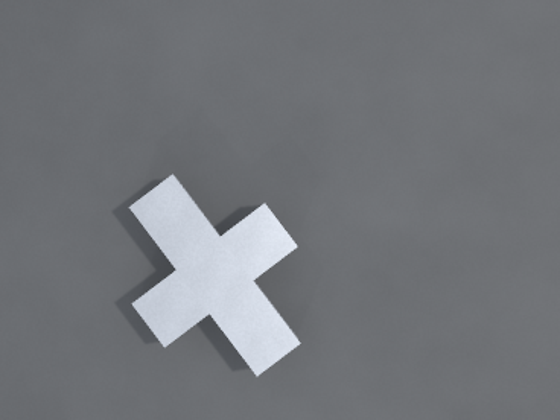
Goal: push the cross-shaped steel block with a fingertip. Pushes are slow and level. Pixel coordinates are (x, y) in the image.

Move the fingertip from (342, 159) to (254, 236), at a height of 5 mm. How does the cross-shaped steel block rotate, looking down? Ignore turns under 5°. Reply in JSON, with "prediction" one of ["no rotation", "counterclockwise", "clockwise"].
{"prediction": "no rotation"}
